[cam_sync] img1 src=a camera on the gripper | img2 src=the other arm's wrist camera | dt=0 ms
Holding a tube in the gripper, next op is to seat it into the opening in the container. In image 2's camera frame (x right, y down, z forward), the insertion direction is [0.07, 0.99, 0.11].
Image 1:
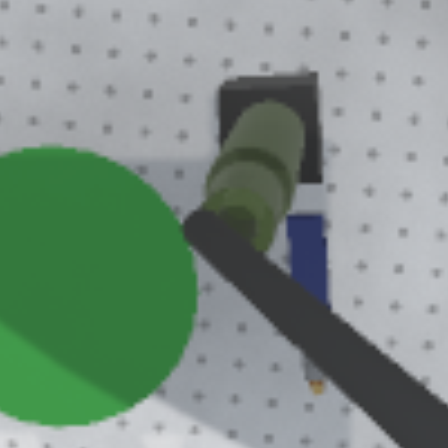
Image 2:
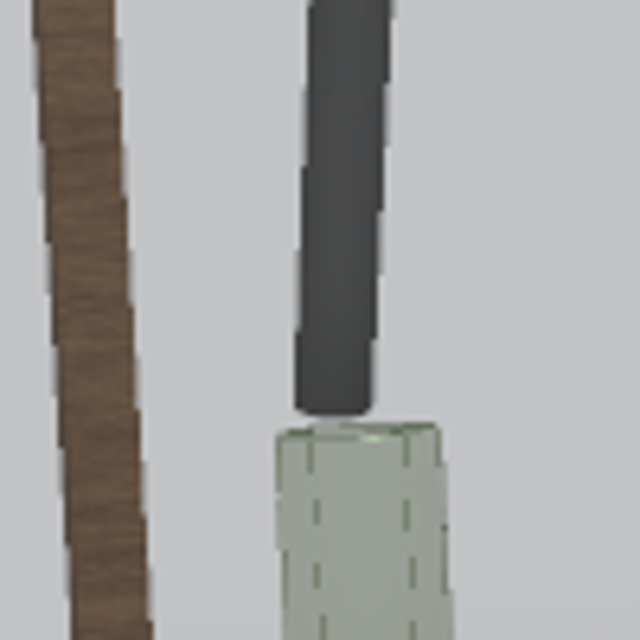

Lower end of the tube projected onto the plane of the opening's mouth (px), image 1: (202, 226)

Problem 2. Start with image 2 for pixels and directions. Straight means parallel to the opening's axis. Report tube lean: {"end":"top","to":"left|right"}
{"end":"top","to":"right"}

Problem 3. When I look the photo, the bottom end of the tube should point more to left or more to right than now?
right

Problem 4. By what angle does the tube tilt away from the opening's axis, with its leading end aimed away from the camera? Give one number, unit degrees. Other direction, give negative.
16

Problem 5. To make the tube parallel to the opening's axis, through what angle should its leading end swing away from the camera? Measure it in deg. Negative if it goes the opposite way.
-16
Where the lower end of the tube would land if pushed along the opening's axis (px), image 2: (333, 425)
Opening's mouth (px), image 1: (235, 227)
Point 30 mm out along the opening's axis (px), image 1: (222, 262)
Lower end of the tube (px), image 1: (201, 228)
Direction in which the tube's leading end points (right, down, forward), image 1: [-0.22, -0.11, 0.97]

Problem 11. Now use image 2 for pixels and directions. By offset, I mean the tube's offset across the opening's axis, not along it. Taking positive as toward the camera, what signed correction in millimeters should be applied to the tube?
+5.4 mm

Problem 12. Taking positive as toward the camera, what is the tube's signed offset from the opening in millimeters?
-5.4 mm

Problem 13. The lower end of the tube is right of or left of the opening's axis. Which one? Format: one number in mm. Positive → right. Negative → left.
-1.9
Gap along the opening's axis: 1.7 mm
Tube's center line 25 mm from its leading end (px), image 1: (235, 258)
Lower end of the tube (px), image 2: (332, 405)
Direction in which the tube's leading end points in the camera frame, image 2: [0.03, 0.92, 0.39]
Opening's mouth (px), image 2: (357, 429)
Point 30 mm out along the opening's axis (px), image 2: (337, 71)
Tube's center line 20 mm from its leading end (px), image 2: (342, 181)

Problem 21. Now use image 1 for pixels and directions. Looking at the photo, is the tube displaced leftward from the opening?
Yes

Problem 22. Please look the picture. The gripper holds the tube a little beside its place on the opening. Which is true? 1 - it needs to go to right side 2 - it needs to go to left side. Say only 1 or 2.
1
